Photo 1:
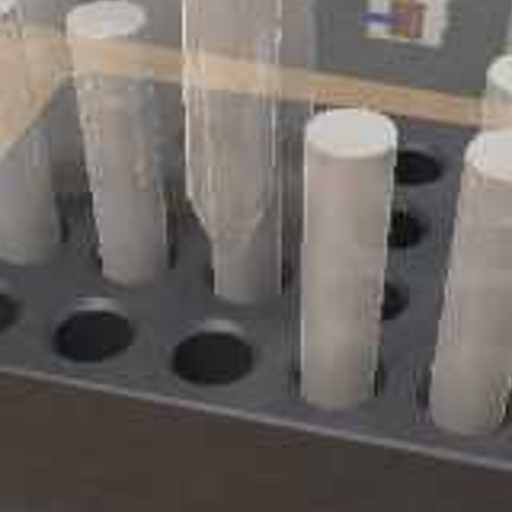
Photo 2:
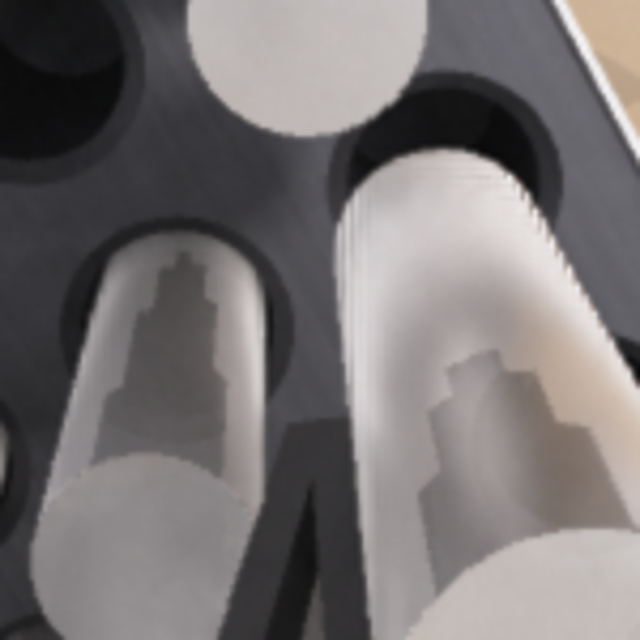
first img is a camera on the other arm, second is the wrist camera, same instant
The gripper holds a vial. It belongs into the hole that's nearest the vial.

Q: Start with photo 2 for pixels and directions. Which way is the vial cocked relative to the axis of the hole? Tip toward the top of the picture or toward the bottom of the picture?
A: down

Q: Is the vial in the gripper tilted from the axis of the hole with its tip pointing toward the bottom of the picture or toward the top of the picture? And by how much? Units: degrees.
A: 2.9° down

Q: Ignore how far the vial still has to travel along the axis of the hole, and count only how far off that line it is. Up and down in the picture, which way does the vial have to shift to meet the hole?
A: Down

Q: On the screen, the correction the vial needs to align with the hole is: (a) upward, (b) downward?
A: (b) downward
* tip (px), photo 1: (229, 252)
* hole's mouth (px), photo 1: (212, 351)
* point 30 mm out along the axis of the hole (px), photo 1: (205, 245)
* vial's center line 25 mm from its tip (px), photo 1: (229, 150)
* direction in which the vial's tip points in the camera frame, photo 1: [-0.04, 0.63, 0.77]
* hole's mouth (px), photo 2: (444, 187)
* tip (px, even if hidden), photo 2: (429, 219)
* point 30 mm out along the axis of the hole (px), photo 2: (470, 265)
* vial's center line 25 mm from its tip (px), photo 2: (448, 281)
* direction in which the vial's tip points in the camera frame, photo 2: [-0.01, -0.12, 0.99]
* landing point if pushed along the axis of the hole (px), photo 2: (410, 151)
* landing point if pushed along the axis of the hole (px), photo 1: (233, 351)
